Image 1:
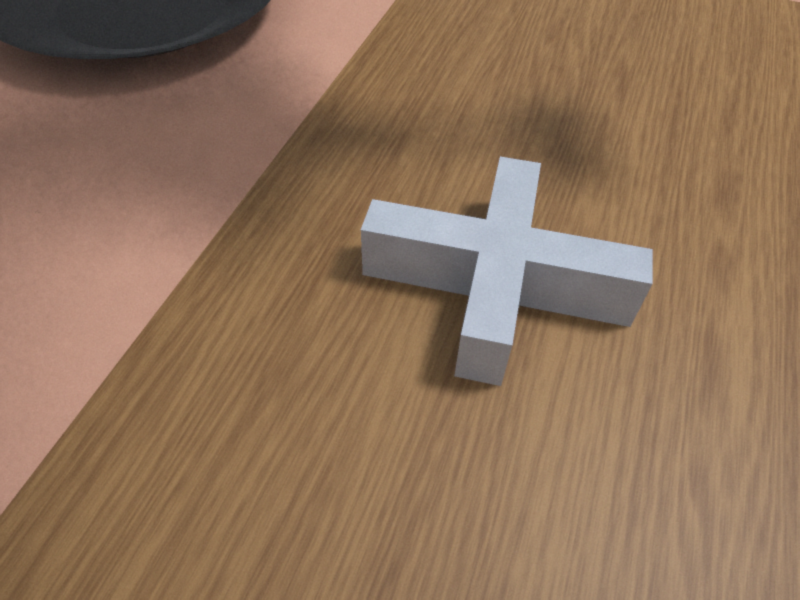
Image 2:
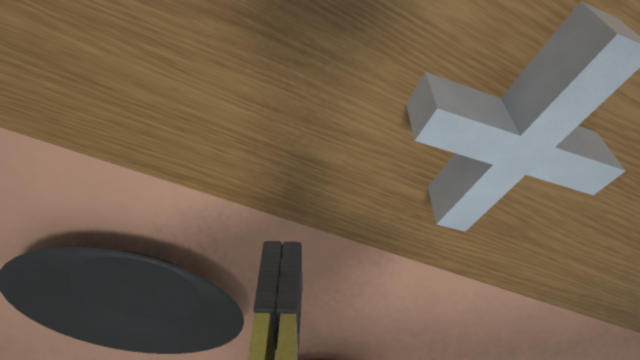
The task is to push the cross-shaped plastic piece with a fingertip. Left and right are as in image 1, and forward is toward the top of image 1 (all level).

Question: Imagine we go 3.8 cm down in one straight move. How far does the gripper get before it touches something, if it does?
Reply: All the way
